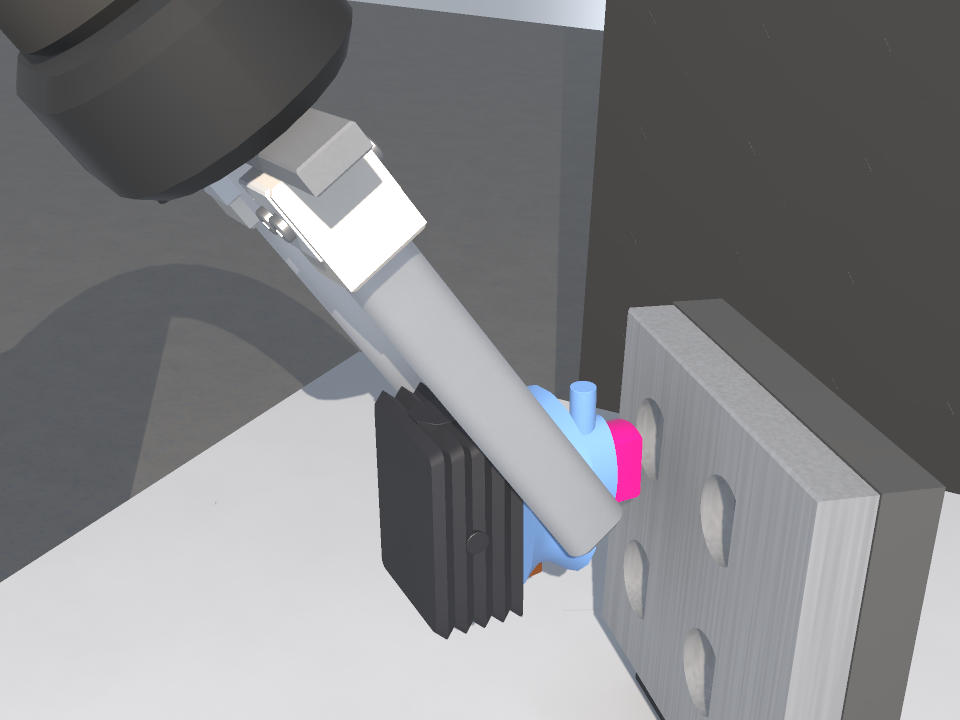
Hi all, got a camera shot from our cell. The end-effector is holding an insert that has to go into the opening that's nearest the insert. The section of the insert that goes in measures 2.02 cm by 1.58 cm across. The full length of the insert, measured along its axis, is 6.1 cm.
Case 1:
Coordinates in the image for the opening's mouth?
x=651, y=439
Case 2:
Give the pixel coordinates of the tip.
x=629, y=456
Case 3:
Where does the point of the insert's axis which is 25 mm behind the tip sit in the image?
x=541, y=480
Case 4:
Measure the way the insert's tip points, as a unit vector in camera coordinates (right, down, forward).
[0.90, -0.20, 0.39]
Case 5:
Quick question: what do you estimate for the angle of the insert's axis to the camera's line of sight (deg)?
62
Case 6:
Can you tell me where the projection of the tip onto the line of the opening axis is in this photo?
x=624, y=441
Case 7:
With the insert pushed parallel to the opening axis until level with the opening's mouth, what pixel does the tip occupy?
x=657, y=454
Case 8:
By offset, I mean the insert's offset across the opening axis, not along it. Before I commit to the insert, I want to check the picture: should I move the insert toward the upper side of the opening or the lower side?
Move it toward the upper side in the picture.
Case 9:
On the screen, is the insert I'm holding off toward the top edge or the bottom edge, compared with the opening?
bottom
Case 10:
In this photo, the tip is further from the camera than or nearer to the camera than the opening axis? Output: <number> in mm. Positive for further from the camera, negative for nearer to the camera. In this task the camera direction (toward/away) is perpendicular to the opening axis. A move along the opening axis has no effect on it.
-3
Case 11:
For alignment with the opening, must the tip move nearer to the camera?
No
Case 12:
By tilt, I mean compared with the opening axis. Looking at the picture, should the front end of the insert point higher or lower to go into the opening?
lower
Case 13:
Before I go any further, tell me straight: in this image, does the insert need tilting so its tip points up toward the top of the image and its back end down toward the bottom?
No
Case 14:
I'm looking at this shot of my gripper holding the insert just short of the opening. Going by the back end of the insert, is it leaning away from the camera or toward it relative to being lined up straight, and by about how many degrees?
Toward the camera, 8°
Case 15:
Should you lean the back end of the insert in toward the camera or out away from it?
away
